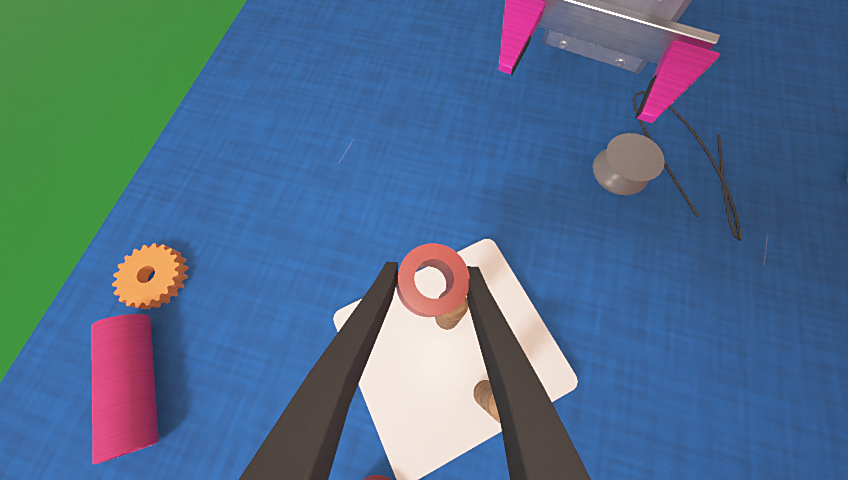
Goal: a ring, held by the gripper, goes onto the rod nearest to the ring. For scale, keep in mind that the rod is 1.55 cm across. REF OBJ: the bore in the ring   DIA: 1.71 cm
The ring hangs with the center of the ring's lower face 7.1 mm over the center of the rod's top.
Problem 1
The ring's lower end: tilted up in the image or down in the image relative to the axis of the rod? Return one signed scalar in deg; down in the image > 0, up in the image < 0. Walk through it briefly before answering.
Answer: Lower end at (428, 284)
10 mm back along its center line: (431, 281)
If it were straight, that would be at (428, 279)
The difference has a component of 1.6 px down in the image
At about 2.19 px/mm, that's 1.6 / 2.19 = 0.7 mm
Its upper end leans asin(0.7 / 10) = 4° that way, so its lower end points up in the image
Answer: -4
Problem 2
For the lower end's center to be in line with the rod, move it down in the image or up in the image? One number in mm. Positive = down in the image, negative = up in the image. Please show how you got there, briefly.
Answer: Lower end at (428, 284), rod at (453, 303)
Gap along the axis ≈ 7.1 mm
Pushed straight on, it lands at (428, 287)
Its miss has a component of 16.3 px up in the image
Scale that way ≈ 2.02 px/mm
Offset = 16.3 / 2.02 = 8.1 mm
Answer: +8.1
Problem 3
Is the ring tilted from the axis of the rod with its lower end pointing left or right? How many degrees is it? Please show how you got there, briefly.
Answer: Lower end at (428, 284)
10 mm back along its center line: (431, 281)
If it were straight, that would be at (428, 279)
The difference has a component of 3.3 px right
At about 2.23 px/mm, that's 3.3 / 2.23 = 1.5 mm
Its upper end leans asin(1.5 / 10) = 9° that way, so its lower end points left
Answer: left, 9°
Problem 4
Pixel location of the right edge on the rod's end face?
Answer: (464, 303)
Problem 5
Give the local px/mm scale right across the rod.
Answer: 2.1
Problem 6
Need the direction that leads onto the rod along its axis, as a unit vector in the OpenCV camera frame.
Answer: [0.02, 0.33, 0.94]
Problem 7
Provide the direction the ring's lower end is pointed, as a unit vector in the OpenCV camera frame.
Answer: [-0.13, 0.26, 0.96]
